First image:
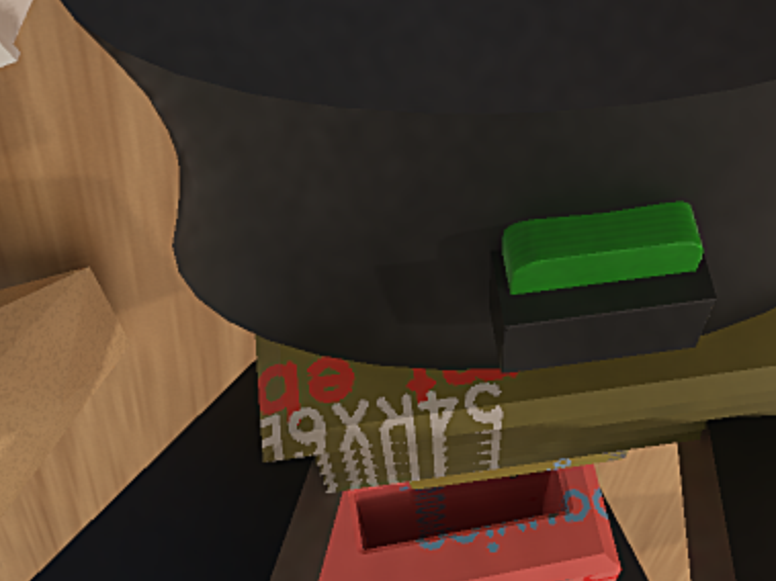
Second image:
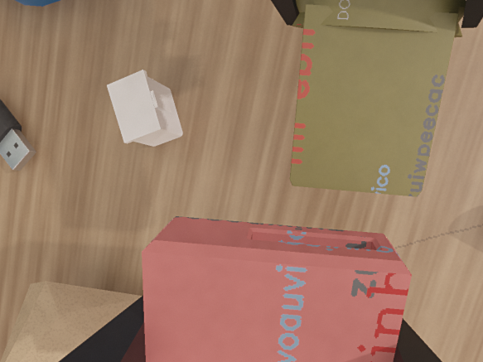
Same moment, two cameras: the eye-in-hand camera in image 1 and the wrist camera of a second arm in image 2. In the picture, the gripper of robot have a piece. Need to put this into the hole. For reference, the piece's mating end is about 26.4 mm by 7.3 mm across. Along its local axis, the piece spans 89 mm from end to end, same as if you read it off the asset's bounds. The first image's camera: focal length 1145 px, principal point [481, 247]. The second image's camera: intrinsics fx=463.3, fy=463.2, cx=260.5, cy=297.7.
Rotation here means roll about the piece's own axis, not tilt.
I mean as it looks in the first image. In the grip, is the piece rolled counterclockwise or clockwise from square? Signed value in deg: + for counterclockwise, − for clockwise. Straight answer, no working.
14.3
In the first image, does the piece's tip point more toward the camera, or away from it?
away
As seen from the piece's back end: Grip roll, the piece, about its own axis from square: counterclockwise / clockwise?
counterclockwise
